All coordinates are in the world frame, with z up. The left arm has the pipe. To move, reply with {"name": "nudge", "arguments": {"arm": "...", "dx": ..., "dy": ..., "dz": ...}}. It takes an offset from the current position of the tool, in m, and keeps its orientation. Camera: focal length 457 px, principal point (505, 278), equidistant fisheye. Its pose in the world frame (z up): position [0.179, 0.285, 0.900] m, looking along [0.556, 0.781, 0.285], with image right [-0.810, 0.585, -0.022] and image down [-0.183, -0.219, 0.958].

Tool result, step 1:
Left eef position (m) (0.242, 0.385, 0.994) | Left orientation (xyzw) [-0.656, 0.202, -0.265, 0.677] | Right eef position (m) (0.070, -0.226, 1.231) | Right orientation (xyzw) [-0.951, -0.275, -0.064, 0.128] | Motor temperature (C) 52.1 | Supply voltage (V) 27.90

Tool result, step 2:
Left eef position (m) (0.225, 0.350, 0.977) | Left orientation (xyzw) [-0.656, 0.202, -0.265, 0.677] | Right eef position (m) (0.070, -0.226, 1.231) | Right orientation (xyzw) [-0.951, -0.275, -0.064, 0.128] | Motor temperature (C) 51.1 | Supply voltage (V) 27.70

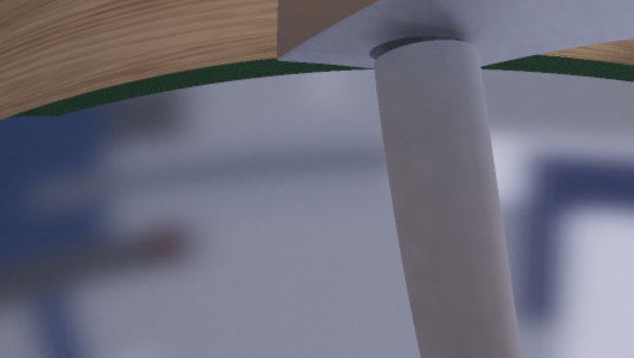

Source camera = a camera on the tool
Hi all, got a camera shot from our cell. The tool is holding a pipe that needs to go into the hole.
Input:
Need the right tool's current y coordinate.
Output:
-0.226 m
